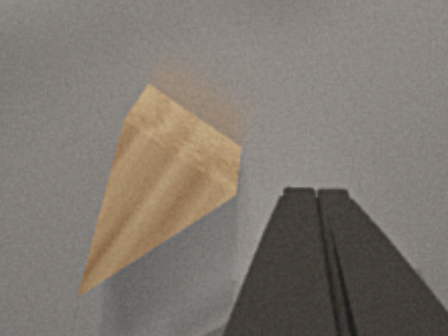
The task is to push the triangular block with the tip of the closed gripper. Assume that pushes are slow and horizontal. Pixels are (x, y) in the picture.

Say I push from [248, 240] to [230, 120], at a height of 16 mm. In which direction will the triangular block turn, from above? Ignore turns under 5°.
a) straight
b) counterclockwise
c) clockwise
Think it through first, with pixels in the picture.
In the picture, it goes mostly up.
The center of mass is at [156, 178]. Projected to the push's height, it's at [158, 172].
The push's line passes right of the center of mass.
Pushing up, right of the center of mass, turns it counterclockwise.
Answer: b
